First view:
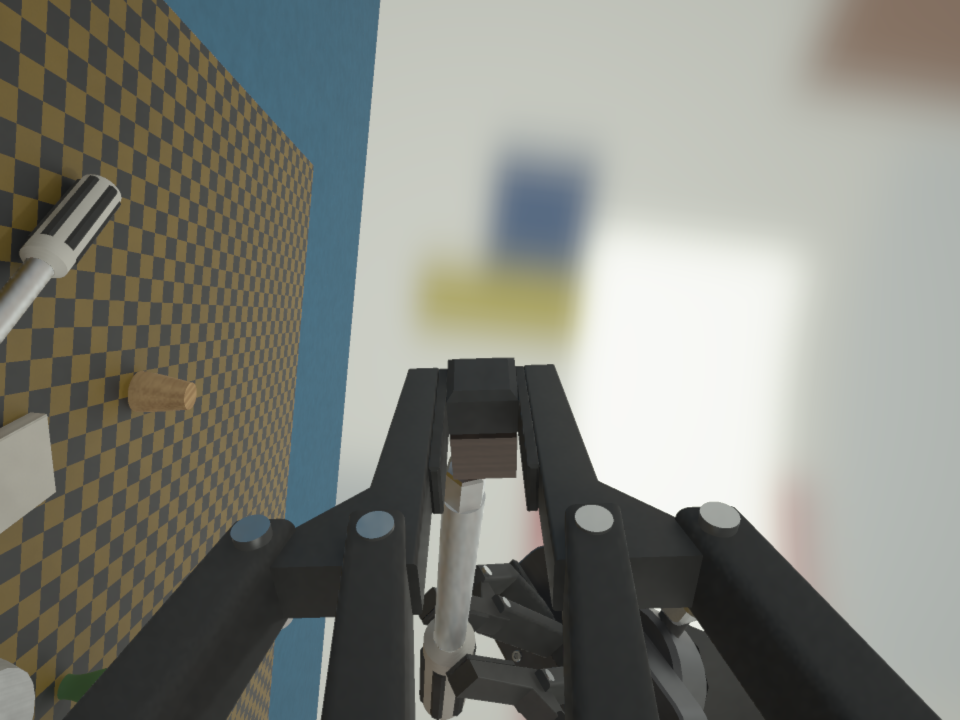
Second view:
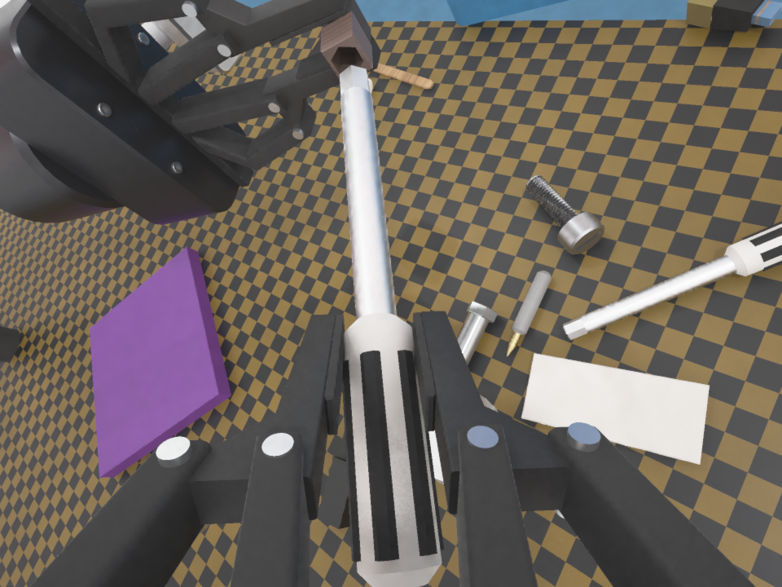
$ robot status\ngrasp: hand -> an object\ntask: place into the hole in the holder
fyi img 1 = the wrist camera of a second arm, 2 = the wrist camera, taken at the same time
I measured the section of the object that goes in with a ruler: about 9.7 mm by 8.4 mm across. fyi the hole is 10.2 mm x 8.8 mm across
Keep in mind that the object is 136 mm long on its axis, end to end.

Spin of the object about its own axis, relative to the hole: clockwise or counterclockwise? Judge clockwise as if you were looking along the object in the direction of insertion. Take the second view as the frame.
Clockwise
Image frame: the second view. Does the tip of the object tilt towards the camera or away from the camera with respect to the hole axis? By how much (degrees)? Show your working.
Tip at [354, 76]
50 mm back along its center line: [366, 208]
If it were straight, that would be at [357, 197]
The difference has a component of 12.2 px away from the camera
At about 2.59 px/mm, that's 12.2 / 2.59 = 4.7 mm
Its back end leans asin(4.7 / 50) = 5° that way, so its tip points towards the camera
=> Towards, 5 degrees
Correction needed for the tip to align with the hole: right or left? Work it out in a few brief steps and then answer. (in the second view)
Tip at [354, 76], hole at [347, 60]
Gap along the axis ≈ 3.3 mm
Pushed straight in, it lands at [354, 70]
Its miss has a component of 6.6 px right
Scale that way ≈ 3.2 px/mm
Offset = 6.6 / 3.2 = 2.1 mm
=> Left
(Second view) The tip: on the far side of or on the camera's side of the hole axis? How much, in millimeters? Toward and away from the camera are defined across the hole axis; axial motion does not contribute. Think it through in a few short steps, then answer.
The second view: tip at [354, 76], hole at [347, 60]
The first view: tip at [466, 467], hole at [484, 457]
Let g be the gap along the axis, d the offset away from the second view's camera, and s the offset to the right in the second view
s ≈ 2.1 mm
In the second view it looks 4.5 mm out along the axis: 0.54 g + 0.84 d - 0.01 s = 4.5
In the first view it looks -3.8 mm across the axis (right is positive): -0.87 d - 0.5 s = -3.8
Solving: g = 3.5 mm, d = 3.2 mm
=> Far side, 3.2 mm
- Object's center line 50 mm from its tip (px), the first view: [455, 583]
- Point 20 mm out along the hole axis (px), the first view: [486, 512]
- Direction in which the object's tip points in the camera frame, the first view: [0.08, -0.75, -0.66]
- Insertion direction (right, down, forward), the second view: [-0.06, -0.86, 0.51]
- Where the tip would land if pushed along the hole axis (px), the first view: [466, 457]
